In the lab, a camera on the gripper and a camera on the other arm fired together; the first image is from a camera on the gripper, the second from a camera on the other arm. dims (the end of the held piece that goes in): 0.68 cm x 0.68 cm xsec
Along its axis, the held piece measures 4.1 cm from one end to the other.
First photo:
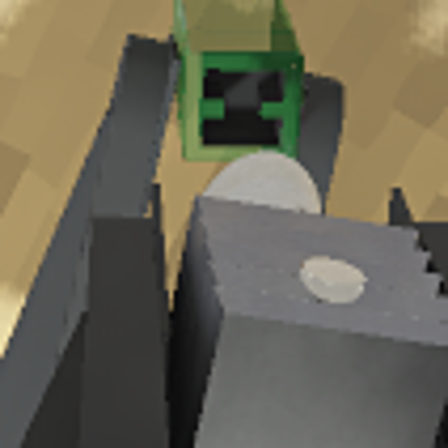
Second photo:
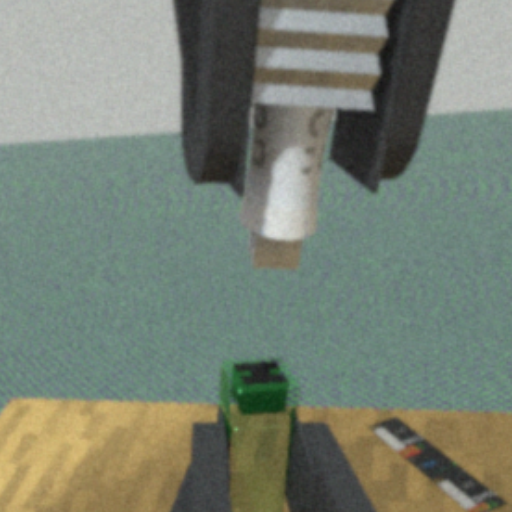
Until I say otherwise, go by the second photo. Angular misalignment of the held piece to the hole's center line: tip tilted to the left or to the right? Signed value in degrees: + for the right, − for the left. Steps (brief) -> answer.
Tip at (272, 261)
30 mm back along its center line: (302, 33)
If it were straight, that would be at (296, 33)
The difference has a component of 6.7 px to the right
At about 7.81 px/mm, that's 6.7 / 7.81 = 0.9 mm
Its rear end leans asin(0.9 / 30) = 2° that way, so its tip points to the left
So: -2

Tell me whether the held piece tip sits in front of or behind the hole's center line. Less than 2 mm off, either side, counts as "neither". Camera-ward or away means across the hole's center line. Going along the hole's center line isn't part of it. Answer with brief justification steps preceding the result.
The second photo: tip at (272, 261), hole at (260, 372)
The first photo: tip at (245, 217), hole at (242, 109)
Let g be the gap along the axis, d the offset away from the second photo's camera, and s the offset to the right in the second photo
s ≈ -0.1 mm
In the second photo it looks 16.8 mm out along the axis: 0.89 g + 0.46 d = 16.8
In the first photo it looks 9.1 mm out along the axis: 0.32 g - 0.78 d + 0.53 s = 9.1
Solving: g = 20.6 mm, d = -3.3 mm
So: in front
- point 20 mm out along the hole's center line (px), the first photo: (259, 183)
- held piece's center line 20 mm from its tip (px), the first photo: (273, 317)
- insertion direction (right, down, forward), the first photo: [0.01, -0.42, 0.91]
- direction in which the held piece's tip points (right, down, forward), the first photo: [-0.02, -0.42, 0.91]
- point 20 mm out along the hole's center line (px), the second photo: (272, 257)
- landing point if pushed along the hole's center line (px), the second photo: (259, 381)
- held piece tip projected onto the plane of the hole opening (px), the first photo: (230, 137)
